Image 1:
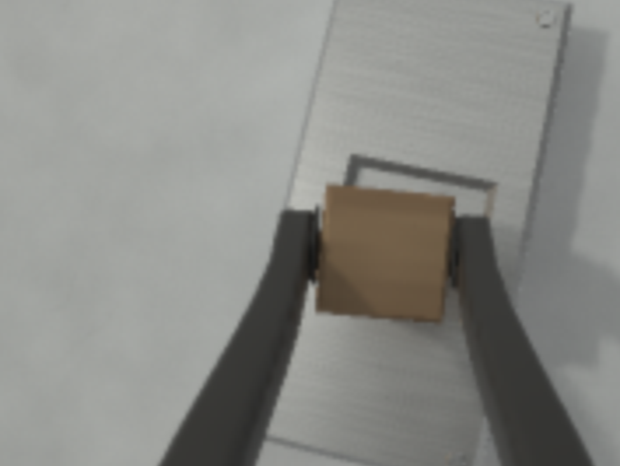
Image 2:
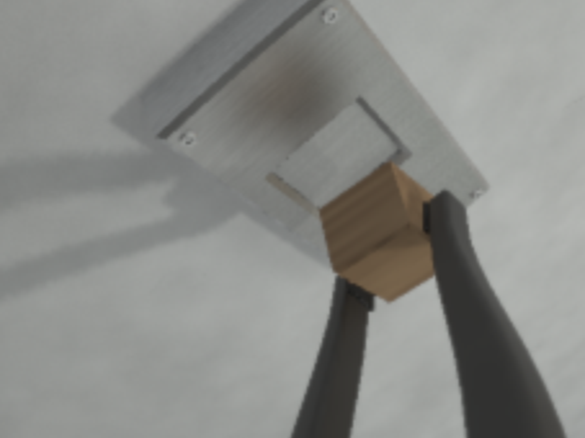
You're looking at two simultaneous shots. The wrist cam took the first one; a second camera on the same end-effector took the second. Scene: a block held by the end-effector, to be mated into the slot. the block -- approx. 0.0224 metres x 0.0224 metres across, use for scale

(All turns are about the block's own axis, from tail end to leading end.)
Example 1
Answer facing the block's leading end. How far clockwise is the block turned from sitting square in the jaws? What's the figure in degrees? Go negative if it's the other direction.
-4

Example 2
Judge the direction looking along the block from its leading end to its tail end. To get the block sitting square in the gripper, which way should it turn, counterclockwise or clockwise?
clockwise
